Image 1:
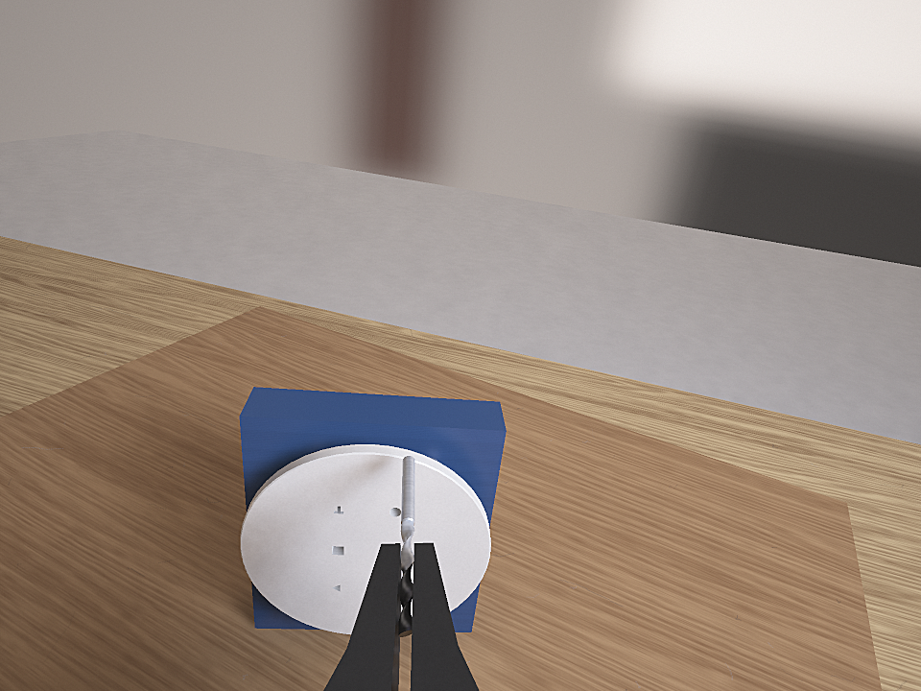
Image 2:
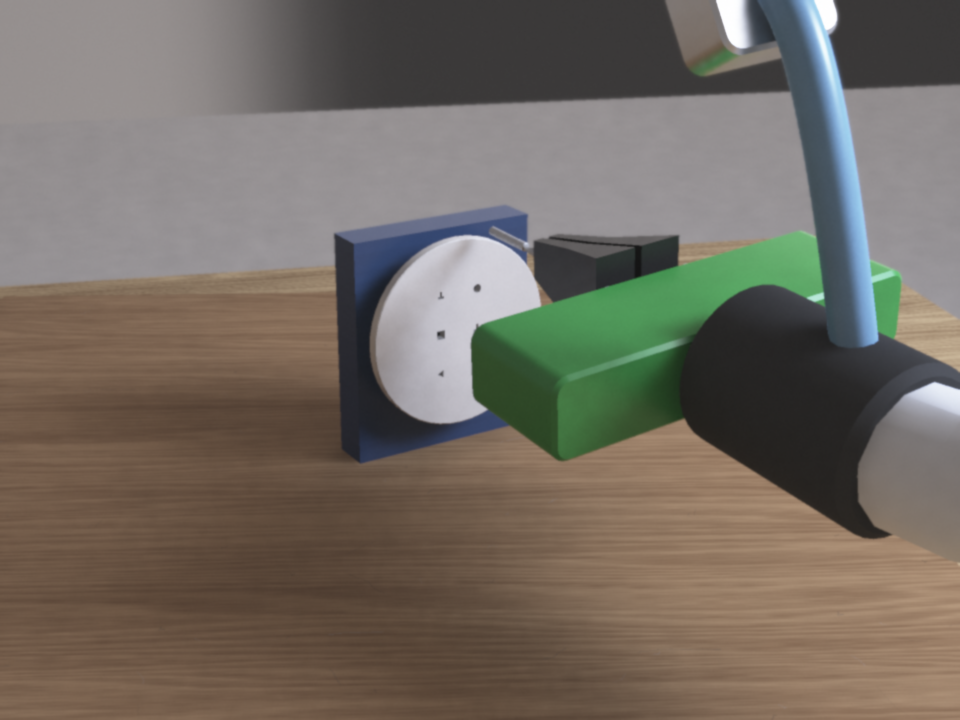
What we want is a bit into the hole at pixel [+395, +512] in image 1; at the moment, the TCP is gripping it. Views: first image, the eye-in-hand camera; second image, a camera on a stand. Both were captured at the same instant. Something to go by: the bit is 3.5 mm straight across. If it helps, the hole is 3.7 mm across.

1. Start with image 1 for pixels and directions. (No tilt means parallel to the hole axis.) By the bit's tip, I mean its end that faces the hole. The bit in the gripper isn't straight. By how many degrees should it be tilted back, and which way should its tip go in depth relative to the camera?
2.1°, tip away from the camera
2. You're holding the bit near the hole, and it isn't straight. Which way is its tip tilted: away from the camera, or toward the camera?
toward
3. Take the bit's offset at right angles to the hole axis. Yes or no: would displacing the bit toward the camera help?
No
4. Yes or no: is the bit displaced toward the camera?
Yes
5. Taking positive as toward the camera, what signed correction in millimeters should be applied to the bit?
-26 mm
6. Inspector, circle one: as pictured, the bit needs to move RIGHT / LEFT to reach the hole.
Left
